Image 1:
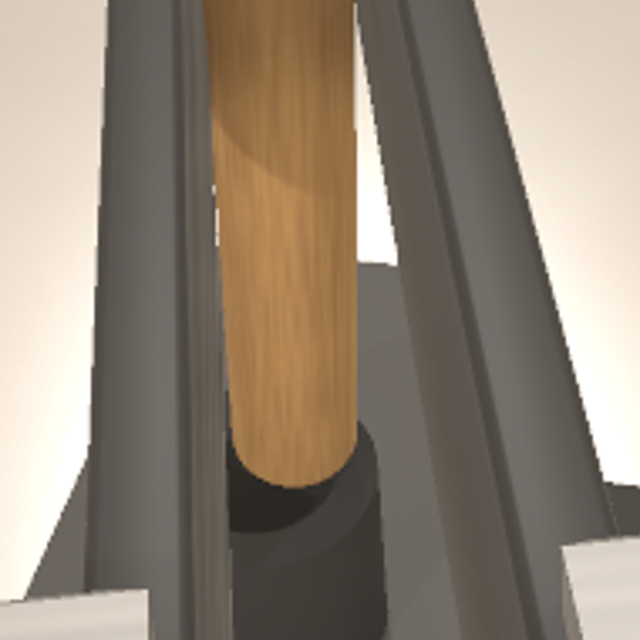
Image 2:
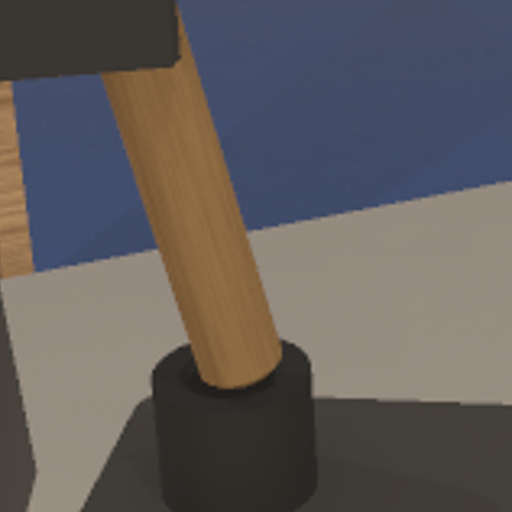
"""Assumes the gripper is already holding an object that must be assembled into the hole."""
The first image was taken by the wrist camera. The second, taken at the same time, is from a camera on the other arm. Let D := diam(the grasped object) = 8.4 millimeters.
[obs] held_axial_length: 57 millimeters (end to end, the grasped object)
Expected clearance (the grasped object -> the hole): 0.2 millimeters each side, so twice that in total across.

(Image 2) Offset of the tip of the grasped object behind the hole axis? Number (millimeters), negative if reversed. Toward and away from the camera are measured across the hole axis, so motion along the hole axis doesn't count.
-2.6
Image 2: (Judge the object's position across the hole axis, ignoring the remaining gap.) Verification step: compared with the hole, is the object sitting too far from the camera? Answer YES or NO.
NO
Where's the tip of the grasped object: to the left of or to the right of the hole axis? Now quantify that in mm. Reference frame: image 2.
Right, 1.2 mm
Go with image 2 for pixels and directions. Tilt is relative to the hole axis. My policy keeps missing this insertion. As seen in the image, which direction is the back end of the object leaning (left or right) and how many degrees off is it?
Left, 11 degrees
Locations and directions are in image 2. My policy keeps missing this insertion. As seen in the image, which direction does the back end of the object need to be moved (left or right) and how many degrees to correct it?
Right, 11 degrees
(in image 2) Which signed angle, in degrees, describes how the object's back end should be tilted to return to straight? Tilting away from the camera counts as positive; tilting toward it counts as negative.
+2°
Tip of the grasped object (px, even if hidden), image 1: [294, 437]
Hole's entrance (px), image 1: [258, 471]
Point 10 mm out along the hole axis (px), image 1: [247, 357]
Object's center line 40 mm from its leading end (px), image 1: [279, 10]
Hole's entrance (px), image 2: [231, 371]
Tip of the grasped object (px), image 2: [243, 368]
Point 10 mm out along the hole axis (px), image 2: [224, 283]
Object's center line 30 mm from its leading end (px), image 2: [158, 101]
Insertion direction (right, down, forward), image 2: [0.01, 0.92, 0.39]
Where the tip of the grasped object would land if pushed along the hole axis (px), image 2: [244, 383]
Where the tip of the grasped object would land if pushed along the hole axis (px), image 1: [296, 455]
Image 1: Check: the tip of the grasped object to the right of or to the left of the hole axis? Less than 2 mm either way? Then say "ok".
Right
